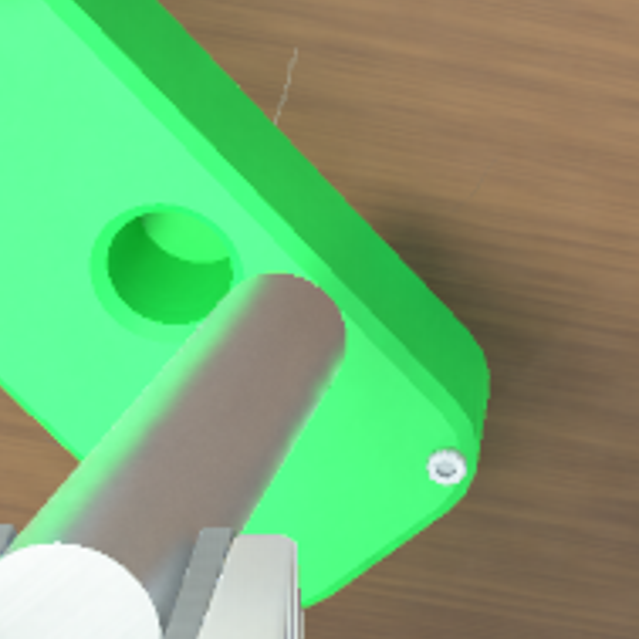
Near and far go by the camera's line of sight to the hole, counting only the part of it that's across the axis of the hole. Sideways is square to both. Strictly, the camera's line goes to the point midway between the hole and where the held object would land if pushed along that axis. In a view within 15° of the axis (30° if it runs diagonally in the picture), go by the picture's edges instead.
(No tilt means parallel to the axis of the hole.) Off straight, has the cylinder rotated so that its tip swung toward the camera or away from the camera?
Away from the camera
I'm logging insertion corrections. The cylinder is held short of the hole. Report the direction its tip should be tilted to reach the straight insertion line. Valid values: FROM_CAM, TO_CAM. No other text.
TO_CAM
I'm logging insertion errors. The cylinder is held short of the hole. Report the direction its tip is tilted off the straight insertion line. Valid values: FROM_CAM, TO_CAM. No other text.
FROM_CAM
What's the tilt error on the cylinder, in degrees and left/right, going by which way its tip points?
6° right
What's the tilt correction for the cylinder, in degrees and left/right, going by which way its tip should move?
6° left
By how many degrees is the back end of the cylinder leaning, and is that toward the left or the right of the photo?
6°, toward the left.
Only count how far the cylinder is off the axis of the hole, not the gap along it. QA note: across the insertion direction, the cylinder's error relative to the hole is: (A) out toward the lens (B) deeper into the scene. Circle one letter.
A
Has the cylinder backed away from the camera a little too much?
No
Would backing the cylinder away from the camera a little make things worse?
No
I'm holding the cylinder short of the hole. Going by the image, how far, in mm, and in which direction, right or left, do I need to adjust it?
13.0 mm, left
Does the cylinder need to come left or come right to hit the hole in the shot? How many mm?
Left, 13.0 mm
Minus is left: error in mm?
13.0 mm
